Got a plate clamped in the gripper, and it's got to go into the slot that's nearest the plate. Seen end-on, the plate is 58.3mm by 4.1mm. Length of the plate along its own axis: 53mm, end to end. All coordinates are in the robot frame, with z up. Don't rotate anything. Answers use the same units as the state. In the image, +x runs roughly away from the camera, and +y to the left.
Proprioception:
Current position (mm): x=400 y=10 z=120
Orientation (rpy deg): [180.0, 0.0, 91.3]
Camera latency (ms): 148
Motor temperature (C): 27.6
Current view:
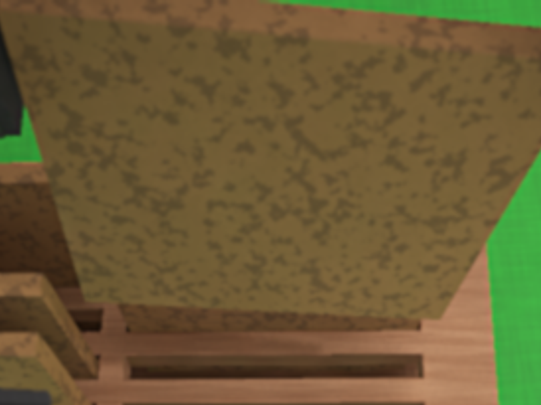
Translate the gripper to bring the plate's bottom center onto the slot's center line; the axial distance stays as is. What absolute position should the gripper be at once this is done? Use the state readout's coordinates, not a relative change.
x=400 y=10 z=120
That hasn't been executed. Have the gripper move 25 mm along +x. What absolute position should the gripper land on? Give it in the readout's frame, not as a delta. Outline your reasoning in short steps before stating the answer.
Now at x=400 y=10 z=120
Move by x=25 y=0 z=0
x: 400 + 25 = 425
y: 10 + 0 = 10
z: 120 + 0 = 120
Answer: x=425 y=10 z=120
